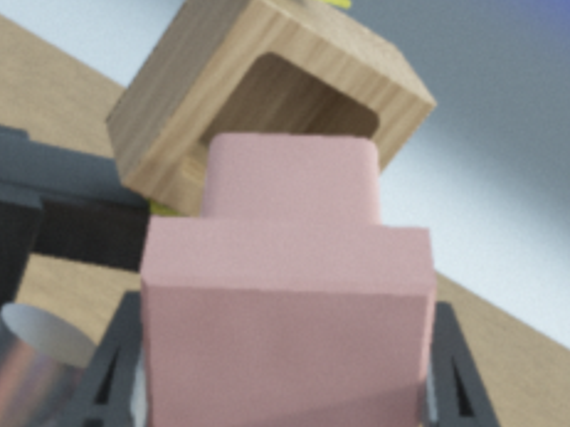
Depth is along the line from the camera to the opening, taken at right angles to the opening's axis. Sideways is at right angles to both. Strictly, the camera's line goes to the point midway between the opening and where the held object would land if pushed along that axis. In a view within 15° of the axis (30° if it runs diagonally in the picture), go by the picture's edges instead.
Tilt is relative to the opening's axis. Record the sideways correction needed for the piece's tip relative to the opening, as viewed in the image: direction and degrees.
Left, 13.7°
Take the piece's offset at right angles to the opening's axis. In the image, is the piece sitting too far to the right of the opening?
No
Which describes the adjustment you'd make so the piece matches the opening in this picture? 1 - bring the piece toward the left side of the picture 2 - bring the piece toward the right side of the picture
2
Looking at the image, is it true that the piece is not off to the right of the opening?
Yes
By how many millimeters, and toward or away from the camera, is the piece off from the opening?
2 mm away from the camera.
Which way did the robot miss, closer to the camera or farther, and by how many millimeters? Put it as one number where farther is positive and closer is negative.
+2 mm
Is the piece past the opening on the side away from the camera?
Yes
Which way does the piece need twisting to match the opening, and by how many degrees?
Clockwise, 34.5°
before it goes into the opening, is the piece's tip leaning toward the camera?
no
